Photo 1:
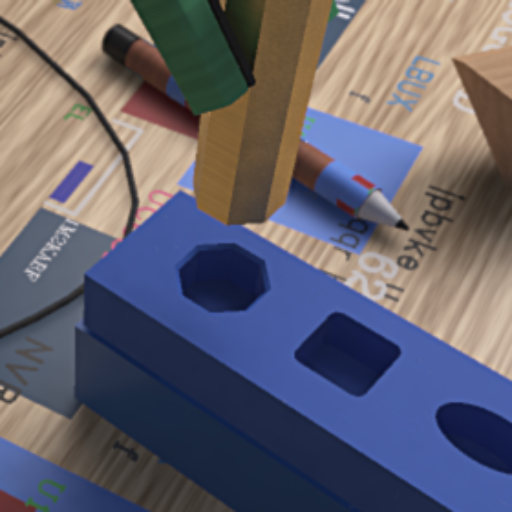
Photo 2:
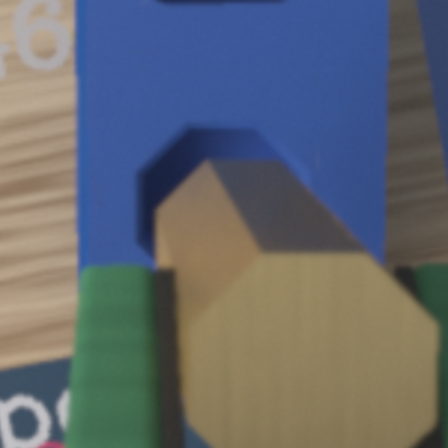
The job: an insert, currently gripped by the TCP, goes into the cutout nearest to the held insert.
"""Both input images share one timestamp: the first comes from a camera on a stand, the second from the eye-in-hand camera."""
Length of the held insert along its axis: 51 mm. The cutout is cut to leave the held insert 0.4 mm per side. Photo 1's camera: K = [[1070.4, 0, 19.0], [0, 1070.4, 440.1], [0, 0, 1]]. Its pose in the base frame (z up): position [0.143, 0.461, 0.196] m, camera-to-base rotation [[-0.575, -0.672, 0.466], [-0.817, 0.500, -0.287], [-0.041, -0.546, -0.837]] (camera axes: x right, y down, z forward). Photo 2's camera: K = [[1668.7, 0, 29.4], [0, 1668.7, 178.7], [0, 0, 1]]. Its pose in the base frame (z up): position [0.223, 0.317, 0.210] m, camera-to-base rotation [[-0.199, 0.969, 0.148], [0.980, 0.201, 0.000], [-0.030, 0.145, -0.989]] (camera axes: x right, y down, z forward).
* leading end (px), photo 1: [238, 192]
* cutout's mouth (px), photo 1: [222, 277]
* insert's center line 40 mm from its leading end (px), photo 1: [270, 16]
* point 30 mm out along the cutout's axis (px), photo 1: [240, 173]
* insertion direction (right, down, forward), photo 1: [0.04, 0.55, 0.84]
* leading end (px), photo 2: [242, 245]
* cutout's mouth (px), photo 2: [222, 207]
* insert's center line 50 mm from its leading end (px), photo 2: [310, 371]
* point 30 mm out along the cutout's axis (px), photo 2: [247, 256]
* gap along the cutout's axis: 25.2 mm
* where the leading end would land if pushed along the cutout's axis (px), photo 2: [221, 205]
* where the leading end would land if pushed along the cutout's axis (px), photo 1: [223, 277]
